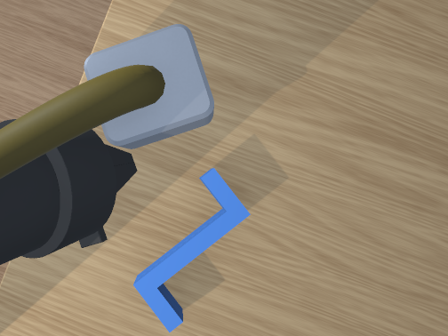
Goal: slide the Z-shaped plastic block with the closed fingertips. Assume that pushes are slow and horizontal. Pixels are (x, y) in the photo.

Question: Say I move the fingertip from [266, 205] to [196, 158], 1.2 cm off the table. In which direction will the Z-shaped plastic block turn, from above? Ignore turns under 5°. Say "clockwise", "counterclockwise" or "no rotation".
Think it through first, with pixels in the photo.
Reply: In the photo, it goes mostly left.
The center of mass is at [191, 246].
The push's line passes above the center of mass.
Pushing left, above the center of mass, turns it counterclockwise.
Answer: counterclockwise
